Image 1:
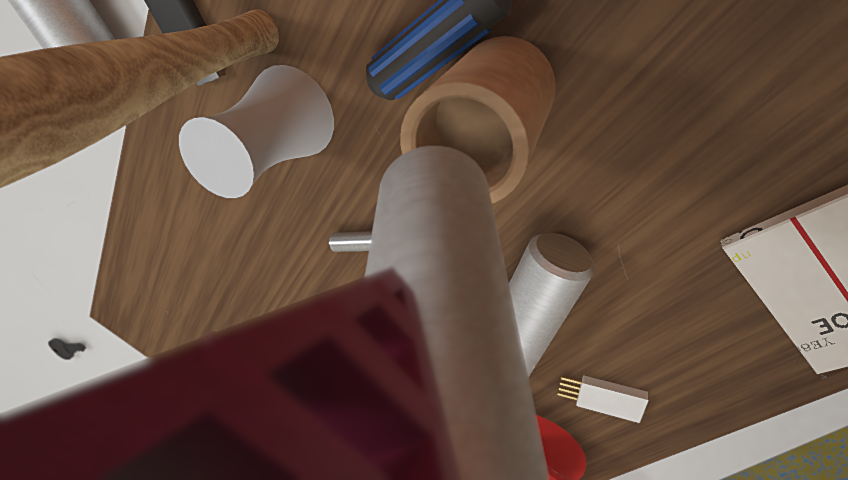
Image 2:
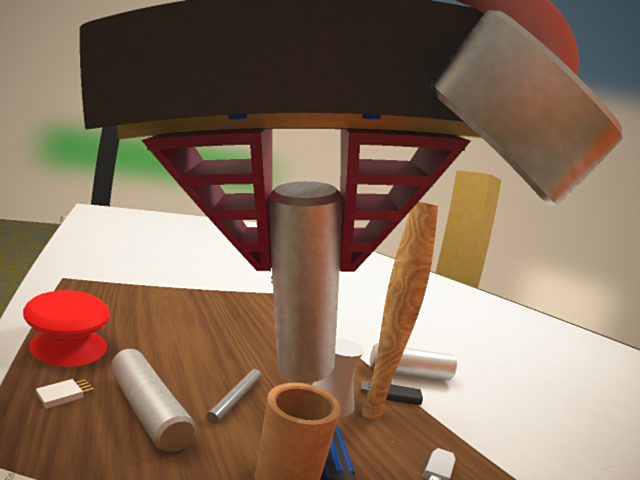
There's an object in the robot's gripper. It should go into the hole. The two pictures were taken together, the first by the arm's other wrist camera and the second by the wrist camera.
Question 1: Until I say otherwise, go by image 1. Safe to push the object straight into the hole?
Not yet. Swing the object's tail end 19.1° left, pivoting on its leading end. Move the object 0.002 m right and 0.004 m up in the image. Then guide it straight in.
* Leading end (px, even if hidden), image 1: x=433, y=192
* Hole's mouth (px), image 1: x=461, y=149
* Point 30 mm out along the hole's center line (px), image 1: x=419, y=208
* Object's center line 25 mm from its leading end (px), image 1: x=435, y=260
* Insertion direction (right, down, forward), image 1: [0.33, -0.53, 0.78]
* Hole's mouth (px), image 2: x=304, y=402
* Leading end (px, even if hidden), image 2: x=306, y=365
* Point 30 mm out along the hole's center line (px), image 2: x=317, y=341
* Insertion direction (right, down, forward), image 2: [-0.18, 0.97, 0.15]
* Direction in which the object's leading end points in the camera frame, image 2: [0.00, 0.91, 0.42]
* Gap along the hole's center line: 0.017 m
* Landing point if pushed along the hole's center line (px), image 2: x=299, y=397
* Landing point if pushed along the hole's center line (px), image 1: x=455, y=161
